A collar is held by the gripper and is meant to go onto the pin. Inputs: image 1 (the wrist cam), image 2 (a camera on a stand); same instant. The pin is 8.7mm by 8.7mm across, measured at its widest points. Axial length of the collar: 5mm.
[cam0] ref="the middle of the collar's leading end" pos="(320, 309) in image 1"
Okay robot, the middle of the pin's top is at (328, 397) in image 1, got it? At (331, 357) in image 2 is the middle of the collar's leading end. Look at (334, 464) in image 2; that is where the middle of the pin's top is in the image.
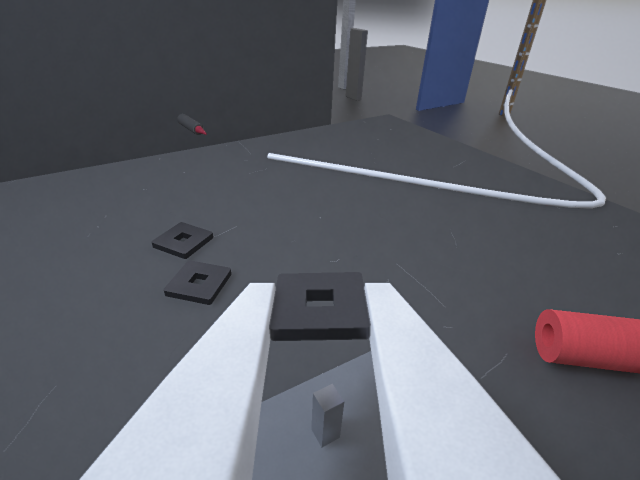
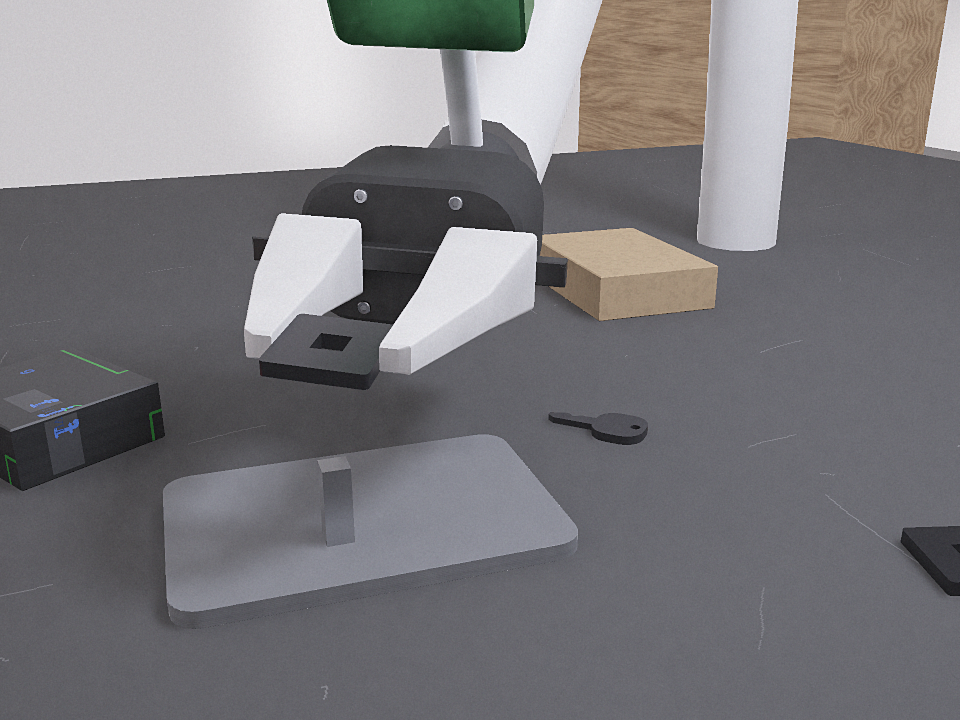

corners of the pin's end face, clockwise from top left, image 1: (312, 393), (332, 383), (344, 401), (324, 411)
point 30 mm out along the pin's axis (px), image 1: (333, 344)
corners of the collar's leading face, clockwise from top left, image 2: (299, 328), (399, 340), (368, 391), (258, 376)
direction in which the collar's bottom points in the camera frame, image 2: [-0.04, 0.88, 0.47]
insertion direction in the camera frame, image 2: [0.00, 0.94, 0.35]
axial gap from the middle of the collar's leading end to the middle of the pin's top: 37.7 mm
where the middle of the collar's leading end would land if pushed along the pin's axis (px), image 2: (339, 478)
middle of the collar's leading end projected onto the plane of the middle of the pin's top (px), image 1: (316, 378)

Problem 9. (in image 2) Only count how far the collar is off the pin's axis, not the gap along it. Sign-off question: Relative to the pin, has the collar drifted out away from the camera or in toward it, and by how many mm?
In toward the camera, 9.4 mm

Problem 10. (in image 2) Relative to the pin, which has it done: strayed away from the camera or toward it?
toward

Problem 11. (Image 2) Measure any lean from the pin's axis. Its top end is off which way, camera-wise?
Toward the camera.

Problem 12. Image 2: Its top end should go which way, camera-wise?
Away from the camera.

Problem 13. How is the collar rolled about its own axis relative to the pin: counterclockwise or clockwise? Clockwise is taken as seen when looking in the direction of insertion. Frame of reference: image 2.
clockwise

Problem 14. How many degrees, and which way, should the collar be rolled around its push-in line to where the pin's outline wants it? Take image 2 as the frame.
30° counterclockwise.

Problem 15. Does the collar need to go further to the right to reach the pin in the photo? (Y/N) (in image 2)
N

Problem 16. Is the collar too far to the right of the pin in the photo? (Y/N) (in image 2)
Y

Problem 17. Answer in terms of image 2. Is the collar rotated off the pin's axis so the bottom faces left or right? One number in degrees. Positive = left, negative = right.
1

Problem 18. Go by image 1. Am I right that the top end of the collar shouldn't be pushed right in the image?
No

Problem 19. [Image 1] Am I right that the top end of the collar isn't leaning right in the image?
Yes
